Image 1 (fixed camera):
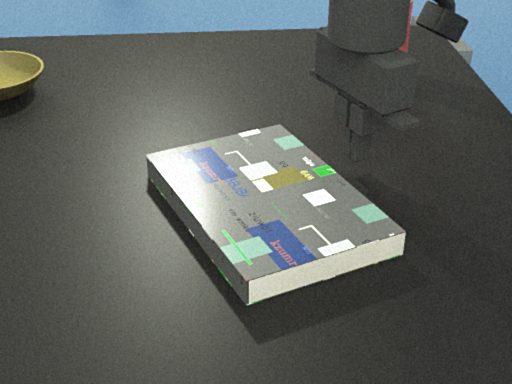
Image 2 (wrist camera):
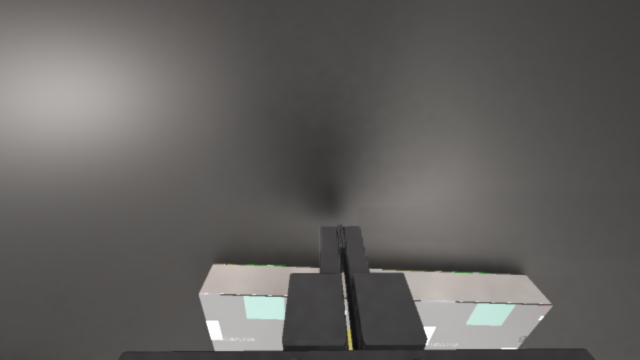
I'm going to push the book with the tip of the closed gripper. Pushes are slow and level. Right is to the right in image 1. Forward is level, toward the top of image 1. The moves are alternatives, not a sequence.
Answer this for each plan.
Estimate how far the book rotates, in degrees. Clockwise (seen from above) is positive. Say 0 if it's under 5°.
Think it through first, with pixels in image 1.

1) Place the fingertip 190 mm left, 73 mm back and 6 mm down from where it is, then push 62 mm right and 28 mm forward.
Center of mass: (265, 201)
Path: (140, 203) to (215, 186)
Looking along the push, its line passes 43 mm left of the center of mass.
Pushing on the left turns it clockwise.
Answer: 15

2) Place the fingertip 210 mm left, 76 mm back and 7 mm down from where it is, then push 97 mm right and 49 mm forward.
Center of mass: (265, 201)
Path: (116, 205) to (232, 176)
Looking along the push, its line passes 54 mm left of the center of mass.
Pushing on the left turns it clockwise.
Answer: 26
